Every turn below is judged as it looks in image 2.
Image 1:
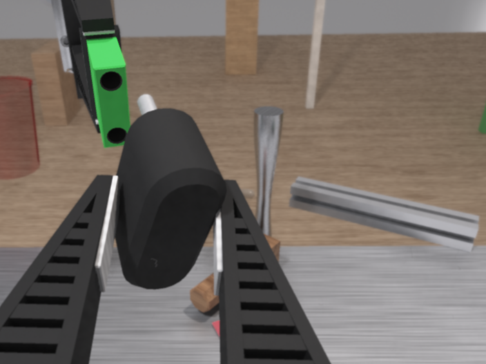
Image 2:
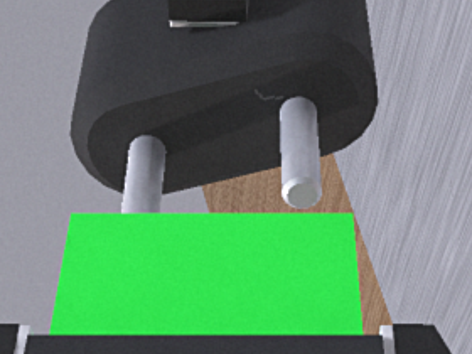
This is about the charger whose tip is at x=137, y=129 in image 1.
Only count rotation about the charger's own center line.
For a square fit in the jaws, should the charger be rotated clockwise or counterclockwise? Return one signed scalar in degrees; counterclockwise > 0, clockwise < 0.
-16
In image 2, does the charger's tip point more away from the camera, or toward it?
toward
